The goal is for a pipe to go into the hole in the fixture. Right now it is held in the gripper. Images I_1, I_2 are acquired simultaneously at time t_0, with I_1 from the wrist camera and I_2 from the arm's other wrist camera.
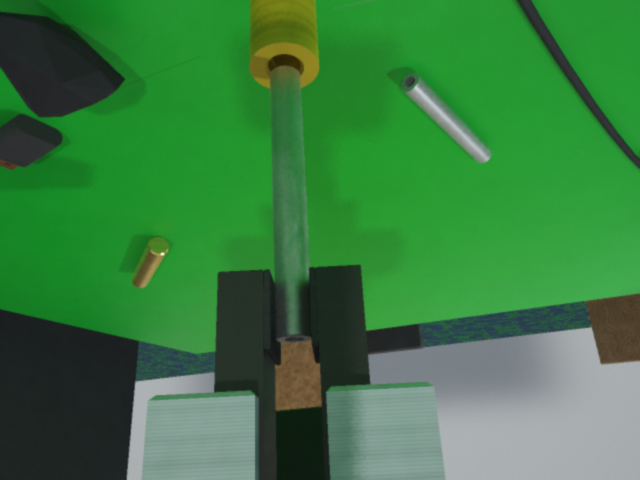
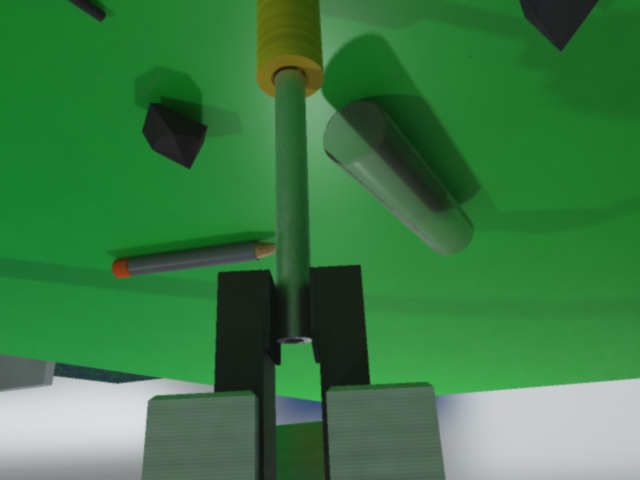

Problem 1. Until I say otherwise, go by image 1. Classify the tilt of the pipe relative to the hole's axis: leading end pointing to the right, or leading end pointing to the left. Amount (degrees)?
left, 1°
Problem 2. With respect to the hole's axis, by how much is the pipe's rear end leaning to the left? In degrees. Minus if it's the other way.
-1
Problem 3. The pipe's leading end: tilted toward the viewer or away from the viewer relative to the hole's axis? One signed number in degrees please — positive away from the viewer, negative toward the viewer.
0
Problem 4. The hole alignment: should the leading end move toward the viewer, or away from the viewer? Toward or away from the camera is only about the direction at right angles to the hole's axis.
toward
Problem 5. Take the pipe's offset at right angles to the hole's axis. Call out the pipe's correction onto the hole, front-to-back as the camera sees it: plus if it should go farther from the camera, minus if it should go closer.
-1 mm
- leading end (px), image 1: [285, 76]
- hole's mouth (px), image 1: [284, 68]
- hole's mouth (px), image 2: [290, 79]
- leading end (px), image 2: [290, 79]
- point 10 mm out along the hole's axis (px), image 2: [291, 109]
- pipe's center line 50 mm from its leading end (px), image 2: [293, 252]
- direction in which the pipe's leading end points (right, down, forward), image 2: [-0.04, -0.92, 0.38]
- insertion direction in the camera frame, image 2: [-0.05, -0.92, 0.38]
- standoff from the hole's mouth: 1 mm
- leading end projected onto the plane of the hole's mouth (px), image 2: [289, 75]
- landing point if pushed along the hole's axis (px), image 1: [284, 71]
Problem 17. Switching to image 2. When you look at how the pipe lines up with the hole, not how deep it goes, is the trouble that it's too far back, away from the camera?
No
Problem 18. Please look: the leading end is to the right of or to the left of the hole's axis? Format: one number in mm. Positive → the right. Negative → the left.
0
